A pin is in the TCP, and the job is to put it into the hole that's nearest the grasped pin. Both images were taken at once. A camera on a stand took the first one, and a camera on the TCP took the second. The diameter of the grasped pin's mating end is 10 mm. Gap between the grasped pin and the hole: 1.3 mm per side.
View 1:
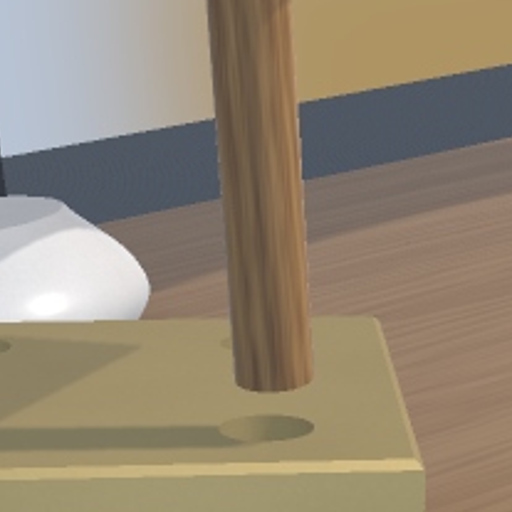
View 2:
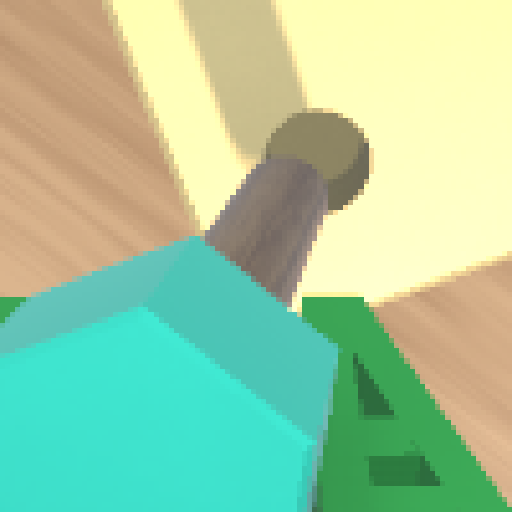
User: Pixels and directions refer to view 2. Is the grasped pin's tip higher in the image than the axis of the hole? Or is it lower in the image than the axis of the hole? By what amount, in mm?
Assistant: lower, 3 mm

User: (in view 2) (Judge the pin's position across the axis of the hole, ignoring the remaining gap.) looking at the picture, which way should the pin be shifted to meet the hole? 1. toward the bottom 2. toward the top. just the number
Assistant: 2

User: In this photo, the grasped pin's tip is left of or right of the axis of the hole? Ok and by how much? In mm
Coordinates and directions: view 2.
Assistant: left, 4 mm

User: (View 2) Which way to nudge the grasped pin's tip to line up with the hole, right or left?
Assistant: right

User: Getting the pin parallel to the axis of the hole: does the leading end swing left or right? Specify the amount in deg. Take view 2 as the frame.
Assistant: left, 6.6°

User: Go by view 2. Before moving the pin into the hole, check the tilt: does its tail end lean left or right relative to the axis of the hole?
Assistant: left
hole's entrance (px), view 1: (266, 427)
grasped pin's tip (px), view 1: (274, 378)
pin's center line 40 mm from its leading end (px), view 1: (253, 66)
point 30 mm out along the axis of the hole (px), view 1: (261, 199)
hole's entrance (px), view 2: (317, 162)
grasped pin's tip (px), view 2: (284, 199)
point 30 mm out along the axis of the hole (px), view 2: (326, 220)
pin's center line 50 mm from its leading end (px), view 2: (215, 327)
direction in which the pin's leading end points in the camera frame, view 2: [0.16, -0.27, 0.95]
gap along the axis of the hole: 8 mm
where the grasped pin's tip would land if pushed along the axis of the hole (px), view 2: (283, 185)
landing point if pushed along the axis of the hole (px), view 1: (275, 437)
